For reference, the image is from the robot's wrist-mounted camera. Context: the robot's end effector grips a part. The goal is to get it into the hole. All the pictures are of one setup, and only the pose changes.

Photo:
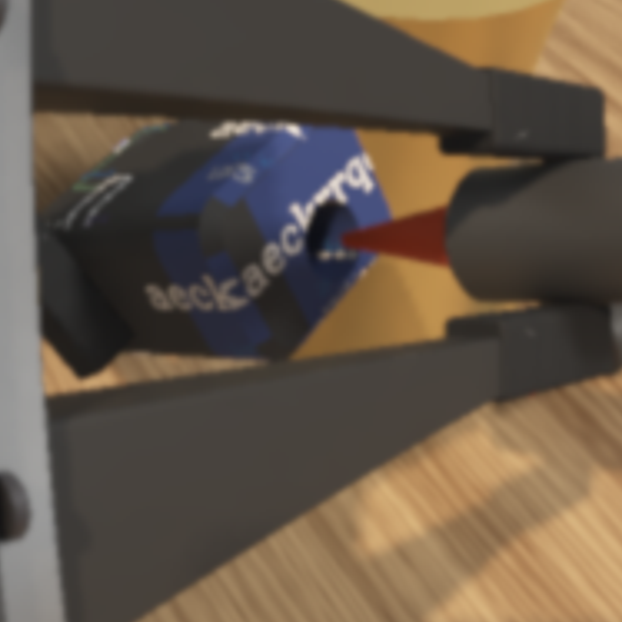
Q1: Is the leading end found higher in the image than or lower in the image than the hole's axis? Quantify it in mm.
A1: 0.0 mm
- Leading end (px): (345, 240)

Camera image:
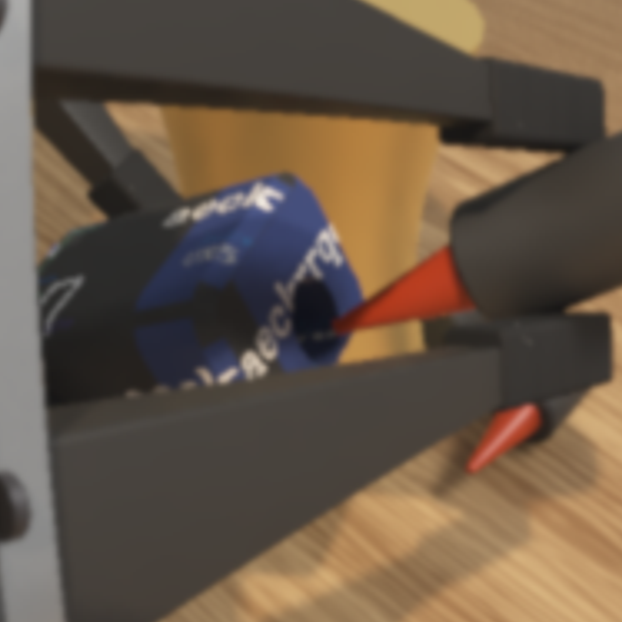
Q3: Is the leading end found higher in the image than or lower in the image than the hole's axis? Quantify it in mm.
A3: 1.8 mm lower
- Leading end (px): (337, 327)

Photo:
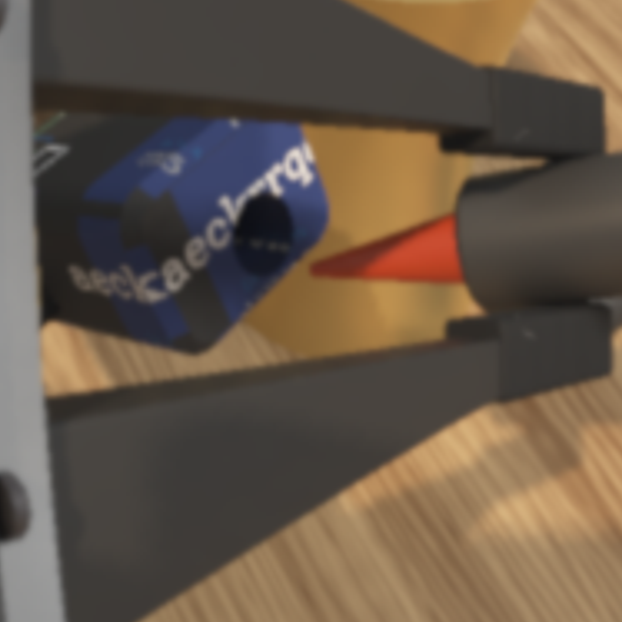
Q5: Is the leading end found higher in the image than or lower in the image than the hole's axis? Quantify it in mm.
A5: 4.5 mm lower
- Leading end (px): (312, 270)

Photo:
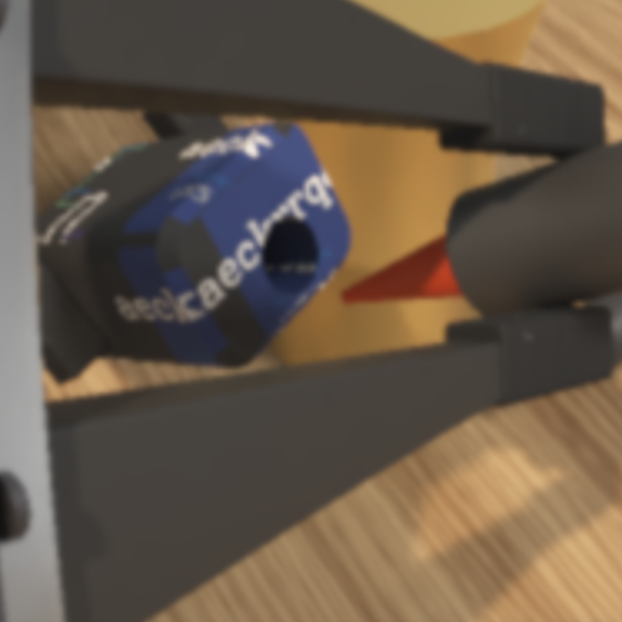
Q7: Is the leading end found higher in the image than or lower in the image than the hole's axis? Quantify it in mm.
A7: 6.9 mm lower
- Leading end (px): (345, 296)

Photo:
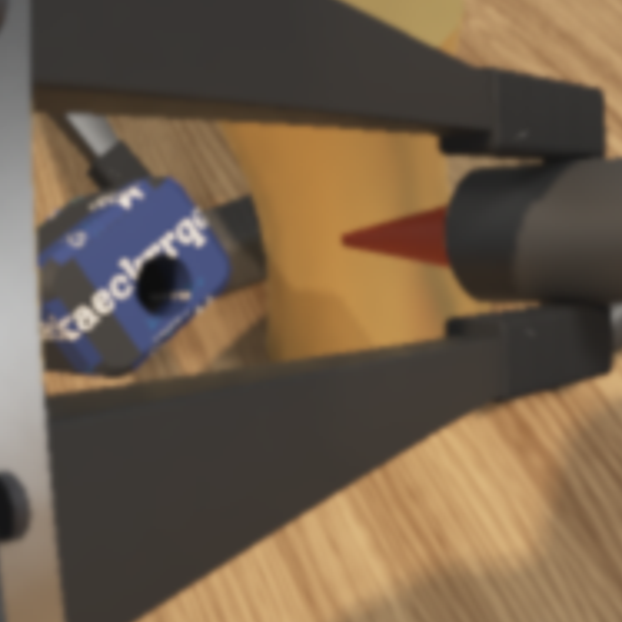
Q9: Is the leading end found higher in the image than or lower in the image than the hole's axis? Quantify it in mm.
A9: 5.2 mm higher
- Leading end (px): (345, 240)

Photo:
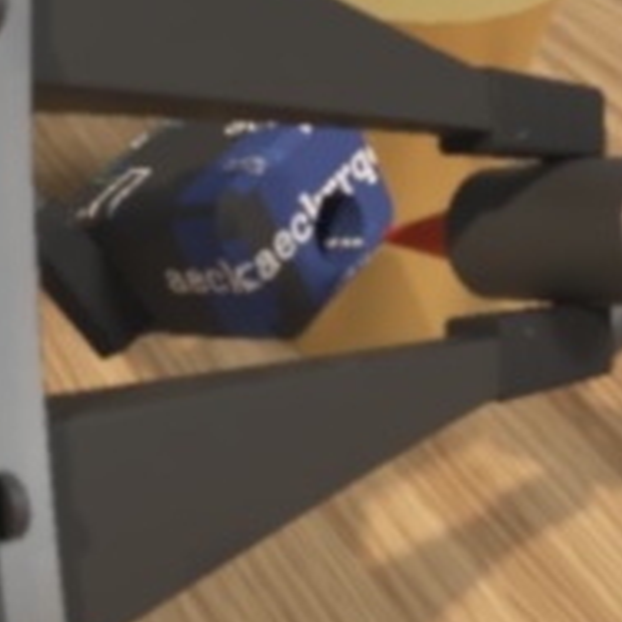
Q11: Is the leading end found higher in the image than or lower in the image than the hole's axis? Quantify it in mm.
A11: 1.7 mm lower
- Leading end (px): (387, 236)

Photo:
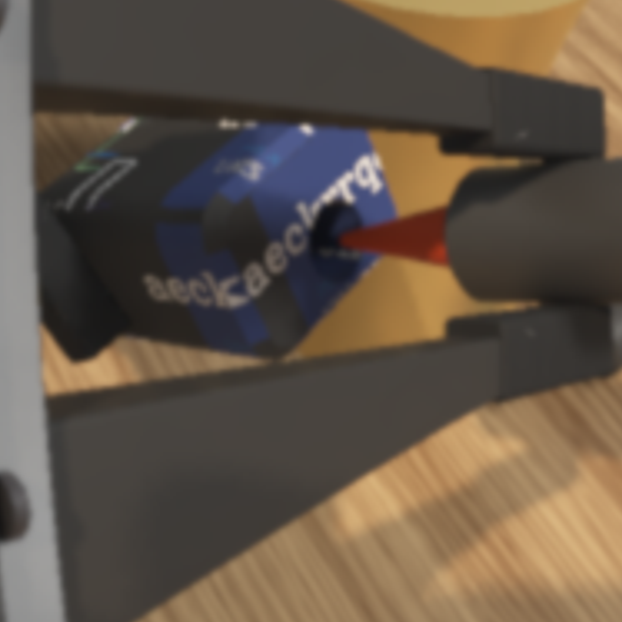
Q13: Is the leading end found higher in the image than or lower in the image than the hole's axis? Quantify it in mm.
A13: 0.2 mm higher
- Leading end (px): (345, 240)

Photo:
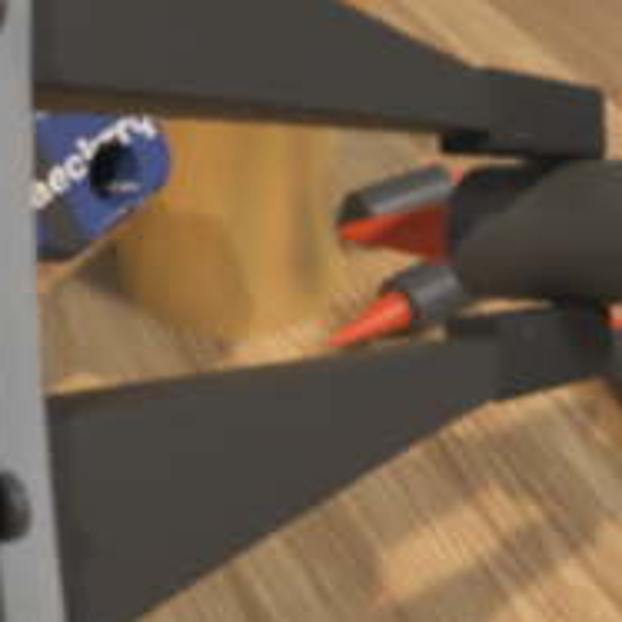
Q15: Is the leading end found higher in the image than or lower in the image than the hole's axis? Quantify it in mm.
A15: 11.5 mm lower
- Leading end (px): (345, 233)
